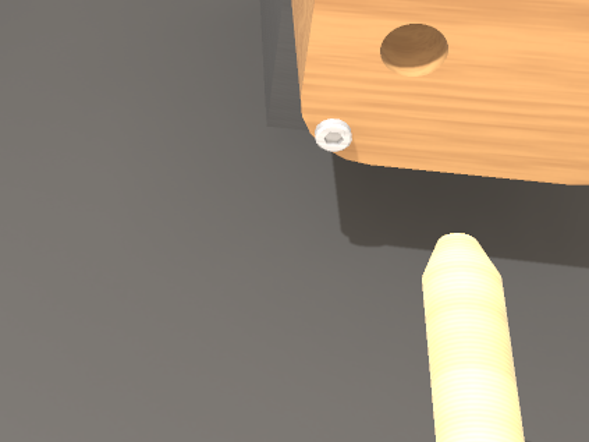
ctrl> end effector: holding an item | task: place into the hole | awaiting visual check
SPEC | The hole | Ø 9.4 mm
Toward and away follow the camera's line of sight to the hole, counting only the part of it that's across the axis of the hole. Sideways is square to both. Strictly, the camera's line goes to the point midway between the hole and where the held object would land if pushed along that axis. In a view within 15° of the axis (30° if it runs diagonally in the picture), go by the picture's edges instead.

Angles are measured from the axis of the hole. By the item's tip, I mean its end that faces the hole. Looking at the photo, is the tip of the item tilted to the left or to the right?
To the right.
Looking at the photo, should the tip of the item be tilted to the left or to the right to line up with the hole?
To the left.
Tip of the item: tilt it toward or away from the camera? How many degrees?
Away, 11°
